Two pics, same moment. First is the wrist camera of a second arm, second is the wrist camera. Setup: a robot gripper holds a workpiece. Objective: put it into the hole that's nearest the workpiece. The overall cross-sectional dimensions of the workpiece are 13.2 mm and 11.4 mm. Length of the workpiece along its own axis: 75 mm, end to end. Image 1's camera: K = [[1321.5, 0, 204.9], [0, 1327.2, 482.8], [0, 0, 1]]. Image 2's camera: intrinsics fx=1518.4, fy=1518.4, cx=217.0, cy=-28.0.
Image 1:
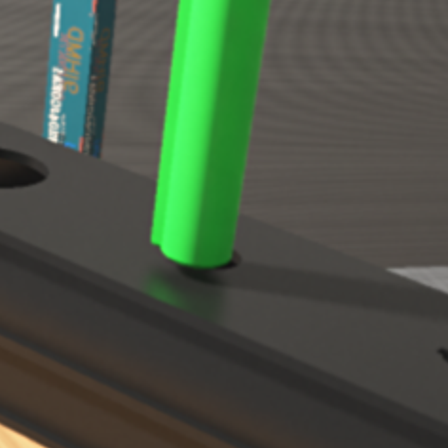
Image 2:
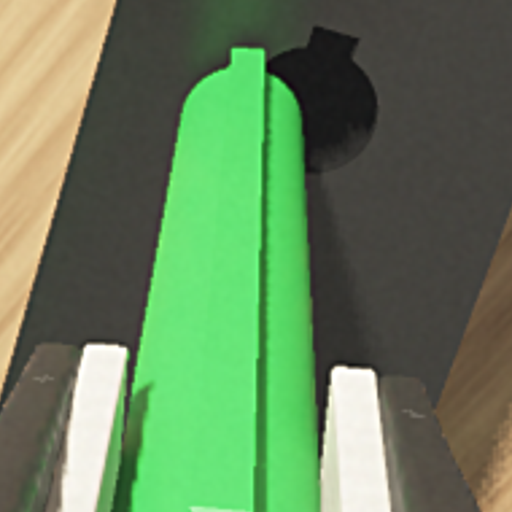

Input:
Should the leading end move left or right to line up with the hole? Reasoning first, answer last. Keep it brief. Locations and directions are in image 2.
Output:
Leading end at (241, 122), hole at (310, 110)
Gap along the axis ≈ 2.1 mm
Pushed straight in, it lands at (242, 115)
Its miss has a component of 68.2 px left
Scale that way ≈ 10.44 px/mm
Offset = 68.2 / 10.44 = 6.5 mm
Answer: right
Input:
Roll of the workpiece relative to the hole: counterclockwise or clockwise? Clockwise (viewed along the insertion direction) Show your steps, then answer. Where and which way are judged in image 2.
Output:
Across its leading end, its midline runs from (190, 117) to (292, 127)
Matched to the hole, that would run from (192, 107) to (290, 137)
So it's rolled about 12° counterclockwise
Answer: counterclockwise
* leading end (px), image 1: (196, 255)
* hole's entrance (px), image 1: (203, 254)
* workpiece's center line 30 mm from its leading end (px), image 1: (221, 70)
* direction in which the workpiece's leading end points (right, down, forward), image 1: [-0.13, 0.84, 0.52]
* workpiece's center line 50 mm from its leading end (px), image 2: (224, 389)
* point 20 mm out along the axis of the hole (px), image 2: (315, 192)
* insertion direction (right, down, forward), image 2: [0.04, -0.25, 0.97]
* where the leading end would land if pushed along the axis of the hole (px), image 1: (194, 267)
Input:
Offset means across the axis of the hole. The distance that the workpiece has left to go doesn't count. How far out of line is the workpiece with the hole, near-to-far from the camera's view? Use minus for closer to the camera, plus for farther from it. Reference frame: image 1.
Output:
-6.4 mm
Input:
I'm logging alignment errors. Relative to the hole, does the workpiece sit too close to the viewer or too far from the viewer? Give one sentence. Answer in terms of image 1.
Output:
It sits too close to the viewer.
